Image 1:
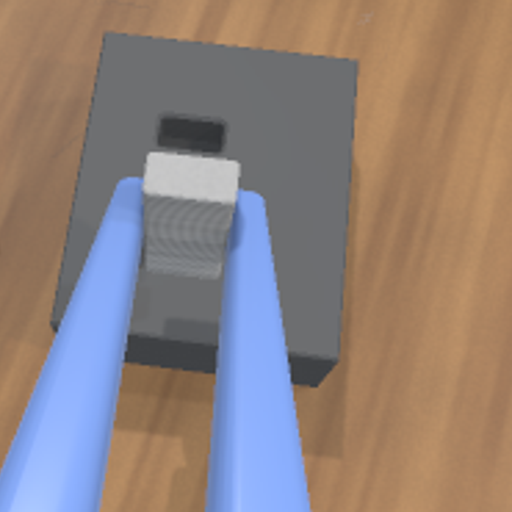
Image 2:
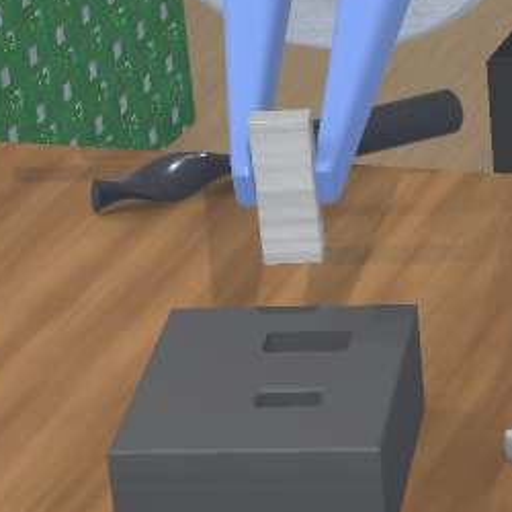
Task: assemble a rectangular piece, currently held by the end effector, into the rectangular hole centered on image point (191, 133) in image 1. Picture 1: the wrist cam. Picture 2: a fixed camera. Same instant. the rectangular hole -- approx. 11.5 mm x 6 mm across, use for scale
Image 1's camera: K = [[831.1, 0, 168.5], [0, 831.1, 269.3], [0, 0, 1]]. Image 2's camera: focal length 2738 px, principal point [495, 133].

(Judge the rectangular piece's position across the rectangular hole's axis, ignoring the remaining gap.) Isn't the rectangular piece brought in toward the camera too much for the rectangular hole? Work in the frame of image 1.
Yes
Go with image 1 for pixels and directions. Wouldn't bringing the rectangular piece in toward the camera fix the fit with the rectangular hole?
No
